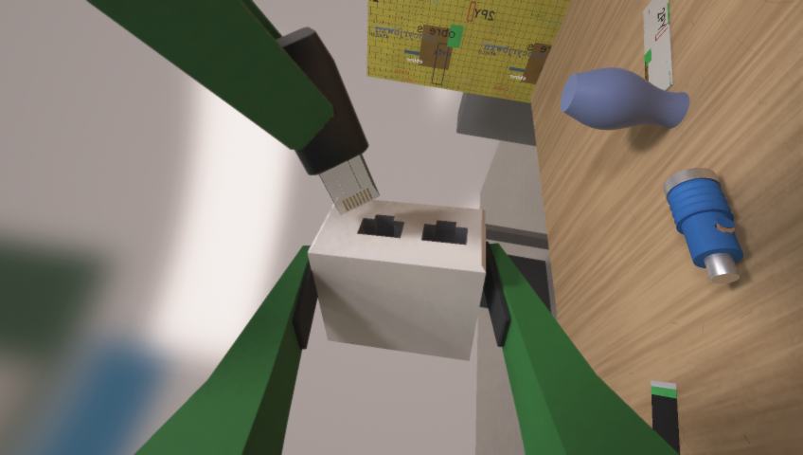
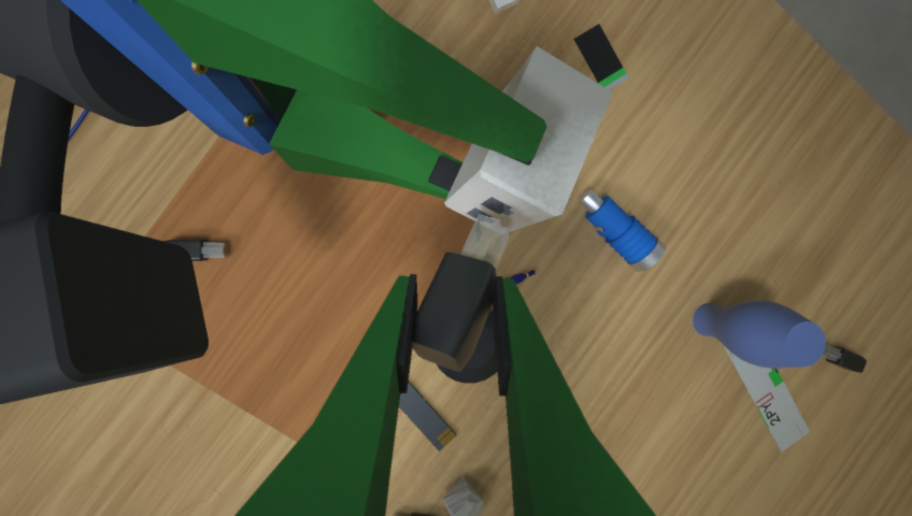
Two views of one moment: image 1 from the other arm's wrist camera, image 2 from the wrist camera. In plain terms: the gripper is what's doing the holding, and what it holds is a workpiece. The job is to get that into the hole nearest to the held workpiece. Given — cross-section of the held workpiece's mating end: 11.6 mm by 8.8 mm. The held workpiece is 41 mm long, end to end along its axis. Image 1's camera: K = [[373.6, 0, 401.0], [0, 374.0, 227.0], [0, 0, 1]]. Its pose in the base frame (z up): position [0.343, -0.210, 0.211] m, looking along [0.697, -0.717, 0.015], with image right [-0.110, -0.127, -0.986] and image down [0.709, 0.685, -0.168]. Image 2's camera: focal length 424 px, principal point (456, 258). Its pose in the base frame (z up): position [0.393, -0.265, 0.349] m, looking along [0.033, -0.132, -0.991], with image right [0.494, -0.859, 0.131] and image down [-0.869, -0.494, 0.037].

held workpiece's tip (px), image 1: (357, 200)
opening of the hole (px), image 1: (381, 227)
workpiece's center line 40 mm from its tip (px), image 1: (284, 49)
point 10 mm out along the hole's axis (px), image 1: (379, 198)
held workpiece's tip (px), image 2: (491, 228)
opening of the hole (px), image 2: (495, 206)
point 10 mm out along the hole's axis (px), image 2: (483, 234)
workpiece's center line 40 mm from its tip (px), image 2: (437, 351)
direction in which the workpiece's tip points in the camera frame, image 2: [0.38, -0.82, 0.43]
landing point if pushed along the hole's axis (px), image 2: (502, 202)
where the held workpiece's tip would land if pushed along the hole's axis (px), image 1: (360, 225)
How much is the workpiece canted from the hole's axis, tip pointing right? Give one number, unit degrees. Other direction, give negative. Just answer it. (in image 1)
17
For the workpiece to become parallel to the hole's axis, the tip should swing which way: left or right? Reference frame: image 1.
left
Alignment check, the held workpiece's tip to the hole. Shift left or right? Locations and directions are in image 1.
right
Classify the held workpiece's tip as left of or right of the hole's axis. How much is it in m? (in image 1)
left, 0.006 m
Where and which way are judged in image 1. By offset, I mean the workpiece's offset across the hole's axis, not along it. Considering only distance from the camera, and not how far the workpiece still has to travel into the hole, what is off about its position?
It is too far from the camera
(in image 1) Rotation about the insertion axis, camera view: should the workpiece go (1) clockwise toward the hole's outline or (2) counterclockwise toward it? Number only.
1
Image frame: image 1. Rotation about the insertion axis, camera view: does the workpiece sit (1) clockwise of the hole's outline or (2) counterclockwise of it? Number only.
2
